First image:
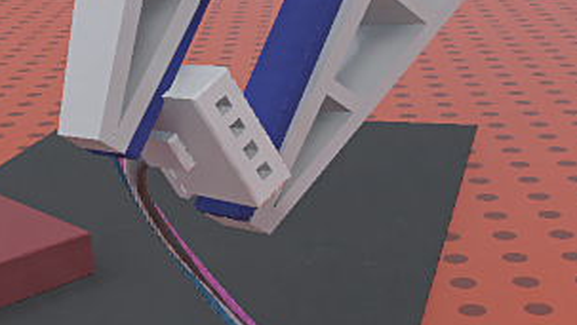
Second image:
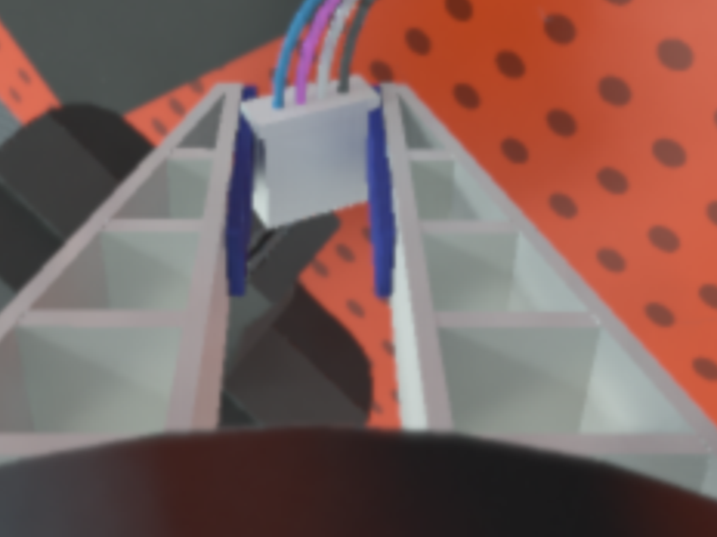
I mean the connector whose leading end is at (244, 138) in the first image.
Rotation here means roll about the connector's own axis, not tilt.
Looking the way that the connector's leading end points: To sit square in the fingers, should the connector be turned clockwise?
yes
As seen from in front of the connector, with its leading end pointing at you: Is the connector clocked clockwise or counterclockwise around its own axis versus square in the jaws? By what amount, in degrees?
clockwise, 24.7°
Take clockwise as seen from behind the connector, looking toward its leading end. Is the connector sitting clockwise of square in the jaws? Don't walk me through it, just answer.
no
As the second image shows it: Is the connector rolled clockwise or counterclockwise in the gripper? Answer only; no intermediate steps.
counterclockwise
